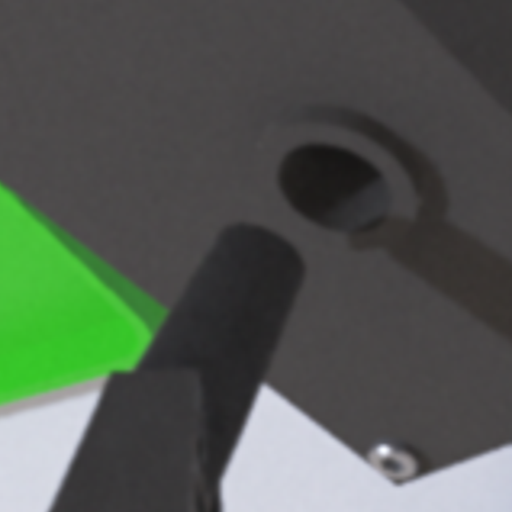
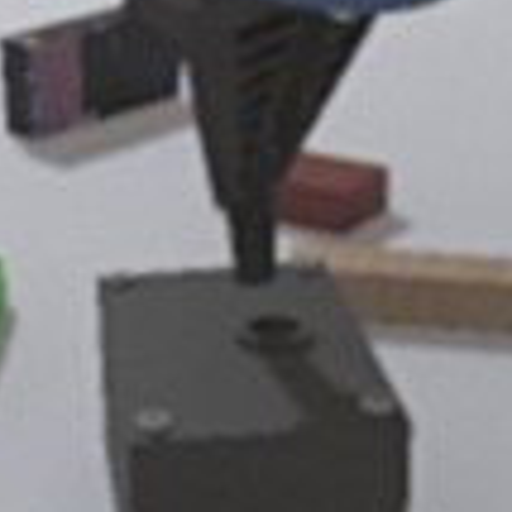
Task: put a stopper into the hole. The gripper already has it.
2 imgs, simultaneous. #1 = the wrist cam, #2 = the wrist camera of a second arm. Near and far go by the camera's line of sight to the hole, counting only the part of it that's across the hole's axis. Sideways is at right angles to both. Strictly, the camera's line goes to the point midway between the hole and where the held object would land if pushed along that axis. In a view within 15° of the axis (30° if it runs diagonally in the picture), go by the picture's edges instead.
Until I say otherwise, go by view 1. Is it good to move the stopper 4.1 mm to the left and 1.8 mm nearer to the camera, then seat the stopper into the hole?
No. That move goes the wrong way. Swing the stopper's rear end 3° to the right and 2° nearer to the camera, pivoting on its tip. Move the stopper 4.1 mm to the right and 1.8 mm nearer to the camera. Then push it straight in.
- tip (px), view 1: (260, 258)
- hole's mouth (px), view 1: (334, 189)
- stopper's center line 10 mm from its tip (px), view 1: (220, 336)
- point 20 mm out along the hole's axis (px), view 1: (274, 342)
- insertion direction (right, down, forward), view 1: [0.23, -0.82, 0.53]
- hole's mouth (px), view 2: (273, 326)
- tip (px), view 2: (255, 278)
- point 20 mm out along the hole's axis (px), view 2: (273, 240)
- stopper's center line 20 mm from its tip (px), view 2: (248, 190)
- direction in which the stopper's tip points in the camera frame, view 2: [0.11, 0.92, 0.37]
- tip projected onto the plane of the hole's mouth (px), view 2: (255, 322)
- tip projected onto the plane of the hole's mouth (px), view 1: (292, 183)

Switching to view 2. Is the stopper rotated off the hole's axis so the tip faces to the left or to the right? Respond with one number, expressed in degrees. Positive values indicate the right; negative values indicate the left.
4

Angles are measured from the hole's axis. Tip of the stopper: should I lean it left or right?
Left.
